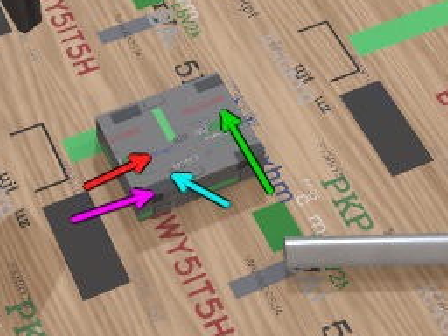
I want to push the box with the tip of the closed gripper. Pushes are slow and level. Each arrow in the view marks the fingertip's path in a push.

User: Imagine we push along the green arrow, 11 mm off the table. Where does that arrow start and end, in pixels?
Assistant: From (270, 191) to (224, 113)

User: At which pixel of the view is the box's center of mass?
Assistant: (179, 144)

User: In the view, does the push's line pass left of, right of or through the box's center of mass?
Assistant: Right of it

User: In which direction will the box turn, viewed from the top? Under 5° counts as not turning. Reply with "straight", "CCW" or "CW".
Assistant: CCW
